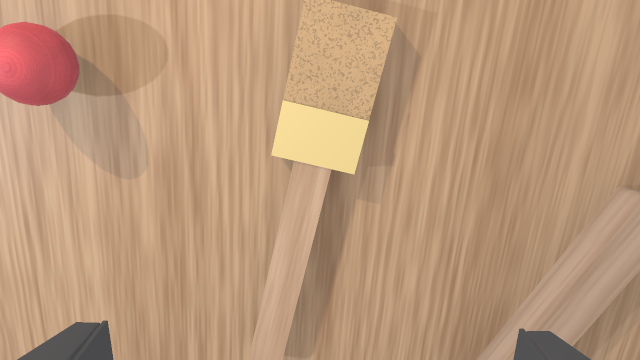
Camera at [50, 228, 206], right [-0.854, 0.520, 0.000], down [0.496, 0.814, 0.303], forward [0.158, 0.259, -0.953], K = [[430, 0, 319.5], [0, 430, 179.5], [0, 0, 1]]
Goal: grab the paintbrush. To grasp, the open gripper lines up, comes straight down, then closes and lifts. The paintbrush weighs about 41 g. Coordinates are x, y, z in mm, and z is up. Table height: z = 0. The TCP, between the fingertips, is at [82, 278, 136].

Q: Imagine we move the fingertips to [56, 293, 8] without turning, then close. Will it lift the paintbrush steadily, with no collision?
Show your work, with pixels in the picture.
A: Open fingertips: [297, 170] and [461, 173]
Their height above the table: 8 mm
Way in: a finger hits the paintbrush at [296, 160].
Answer: No.

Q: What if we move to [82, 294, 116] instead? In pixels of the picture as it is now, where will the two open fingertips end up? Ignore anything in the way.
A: [189, 345] and [504, 351]

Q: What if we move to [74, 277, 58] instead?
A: [226, 197] and [442, 202]

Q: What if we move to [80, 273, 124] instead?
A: [128, 298] and [487, 305]
